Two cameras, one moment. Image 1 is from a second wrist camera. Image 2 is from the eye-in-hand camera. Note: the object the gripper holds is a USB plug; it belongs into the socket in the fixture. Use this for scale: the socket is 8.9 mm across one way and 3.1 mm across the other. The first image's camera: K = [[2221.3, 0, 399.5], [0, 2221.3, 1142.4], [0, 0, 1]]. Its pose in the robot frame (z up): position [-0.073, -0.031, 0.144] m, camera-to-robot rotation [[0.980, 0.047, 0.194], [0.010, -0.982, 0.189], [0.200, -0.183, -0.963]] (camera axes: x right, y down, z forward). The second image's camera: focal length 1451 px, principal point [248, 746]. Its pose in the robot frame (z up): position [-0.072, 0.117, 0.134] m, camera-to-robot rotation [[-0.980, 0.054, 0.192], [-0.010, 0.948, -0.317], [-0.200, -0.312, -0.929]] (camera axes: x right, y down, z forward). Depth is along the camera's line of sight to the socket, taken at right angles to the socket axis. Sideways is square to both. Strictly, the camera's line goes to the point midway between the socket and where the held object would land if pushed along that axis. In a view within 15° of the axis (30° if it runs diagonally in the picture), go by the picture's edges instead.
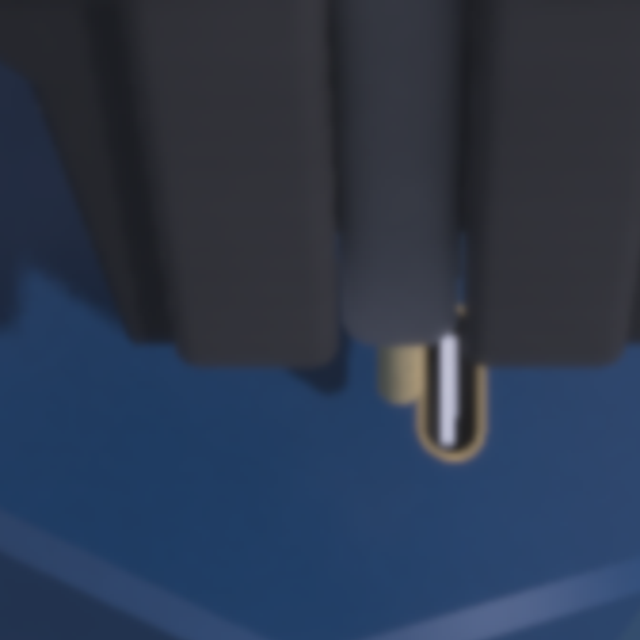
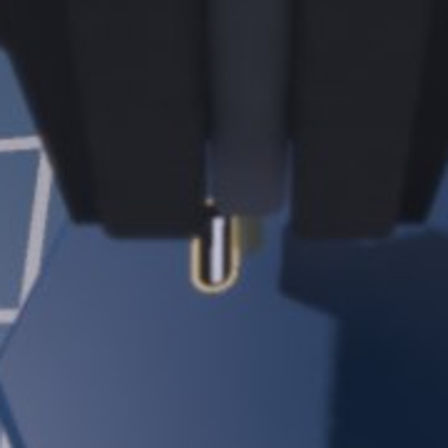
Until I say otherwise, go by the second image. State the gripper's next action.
Tilt the USB plug's top 10 deg left and 7 deg away from the camera, pivoting on its lower end. Shift the USB plug 3.5 mm left and 1.1 mm away from the camera. Then guide it straight in.
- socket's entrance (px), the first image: [451, 381]
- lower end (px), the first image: [400, 340]
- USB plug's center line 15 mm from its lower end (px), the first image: [400, 154]
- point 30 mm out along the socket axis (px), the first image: [602, 32]
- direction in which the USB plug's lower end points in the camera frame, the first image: [0.00, 0.25, 0.97]
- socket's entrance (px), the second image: [215, 244]
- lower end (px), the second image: [248, 214]
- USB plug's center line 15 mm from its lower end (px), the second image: [248, 91]
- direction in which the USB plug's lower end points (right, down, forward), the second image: [0.00, 0.25, 0.97]
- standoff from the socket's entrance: 3.5 mm
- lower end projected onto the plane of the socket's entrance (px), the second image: [256, 240]
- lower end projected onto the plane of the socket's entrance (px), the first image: [387, 372]
